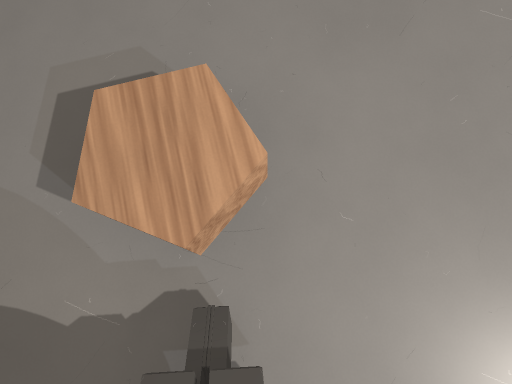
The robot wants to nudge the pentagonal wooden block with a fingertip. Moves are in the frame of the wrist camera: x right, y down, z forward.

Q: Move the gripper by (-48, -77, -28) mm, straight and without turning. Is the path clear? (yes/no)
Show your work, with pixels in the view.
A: Path of the gripper's tip: (213, 314) to (34, 81)
Height above the table: 8 mm to 56 mm
After 27 mm, a finger hits the pentagonal wooden block at (185, 248).
Answer: no
